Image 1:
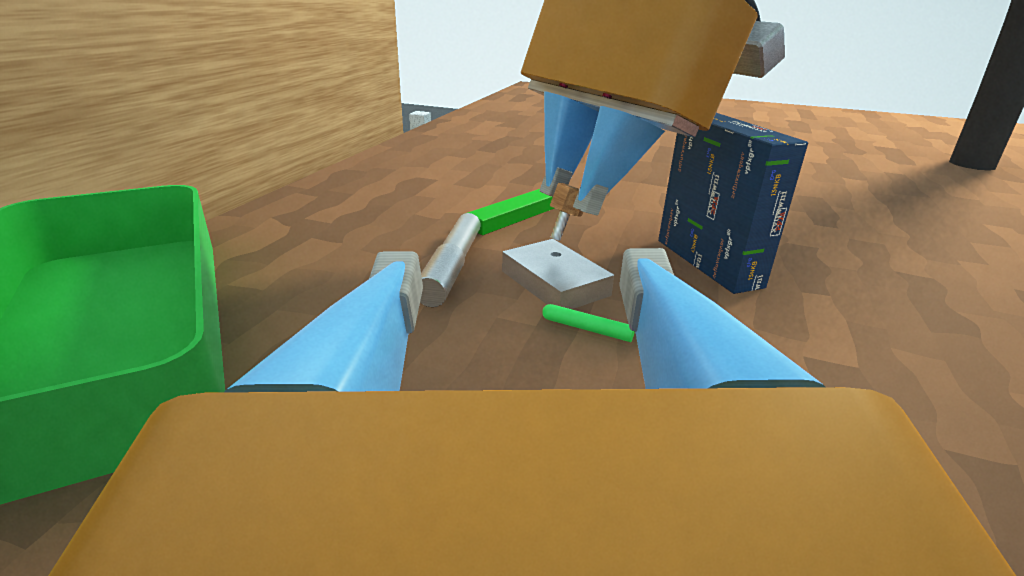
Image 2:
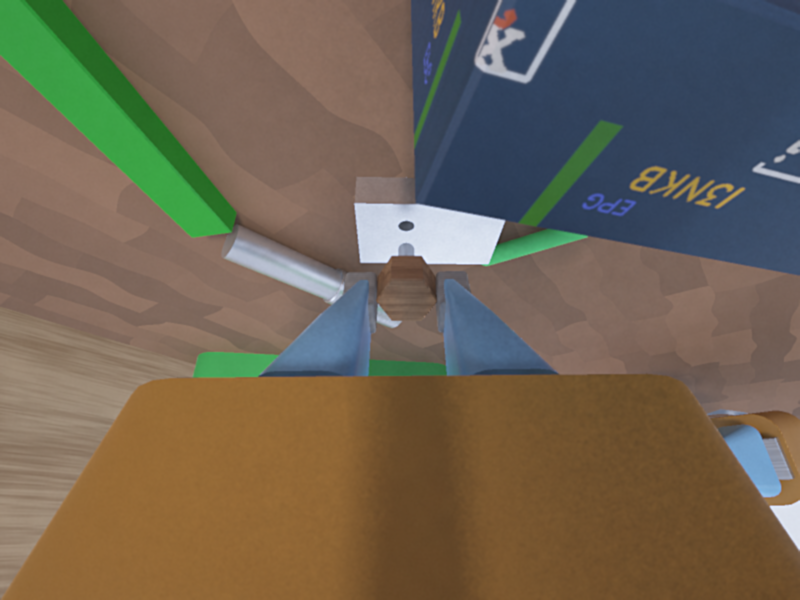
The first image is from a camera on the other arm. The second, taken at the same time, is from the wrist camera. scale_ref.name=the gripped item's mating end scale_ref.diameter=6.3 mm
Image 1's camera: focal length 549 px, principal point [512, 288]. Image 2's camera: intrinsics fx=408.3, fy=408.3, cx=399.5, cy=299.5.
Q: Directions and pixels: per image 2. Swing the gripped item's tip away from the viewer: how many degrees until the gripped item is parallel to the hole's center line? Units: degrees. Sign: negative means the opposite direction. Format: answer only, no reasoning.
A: -22
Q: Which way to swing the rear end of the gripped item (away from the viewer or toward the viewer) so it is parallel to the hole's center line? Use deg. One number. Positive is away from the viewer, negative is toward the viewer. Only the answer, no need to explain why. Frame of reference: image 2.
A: 22
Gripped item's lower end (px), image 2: [406, 249]
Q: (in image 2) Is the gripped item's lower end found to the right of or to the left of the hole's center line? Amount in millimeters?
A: Left, 0.1 mm
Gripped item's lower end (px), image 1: [555, 238]
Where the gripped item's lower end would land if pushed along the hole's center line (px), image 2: [406, 228]
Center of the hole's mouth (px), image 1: [555, 254]
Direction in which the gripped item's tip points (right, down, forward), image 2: [0.01, -0.63, 0.78]
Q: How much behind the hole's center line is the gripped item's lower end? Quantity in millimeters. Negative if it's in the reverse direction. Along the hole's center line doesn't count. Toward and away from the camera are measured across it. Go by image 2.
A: 1.3
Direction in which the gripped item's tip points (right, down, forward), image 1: [-0.33, 0.91, 0.26]
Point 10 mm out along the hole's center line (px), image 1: [557, 239]
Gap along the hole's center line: 10.6 mm
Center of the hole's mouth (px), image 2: [406, 226]
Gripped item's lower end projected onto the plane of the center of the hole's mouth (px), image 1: [554, 254]
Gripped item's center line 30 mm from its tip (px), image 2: [406, 298]
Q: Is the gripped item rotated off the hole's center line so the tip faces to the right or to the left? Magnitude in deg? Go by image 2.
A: 0 degrees
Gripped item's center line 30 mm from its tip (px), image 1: [573, 190]
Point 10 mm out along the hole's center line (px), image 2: [406, 246]
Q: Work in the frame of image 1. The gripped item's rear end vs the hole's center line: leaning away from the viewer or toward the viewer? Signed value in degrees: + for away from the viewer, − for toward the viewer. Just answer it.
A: 15
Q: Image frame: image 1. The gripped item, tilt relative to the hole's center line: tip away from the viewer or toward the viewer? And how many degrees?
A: Toward, 15 degrees
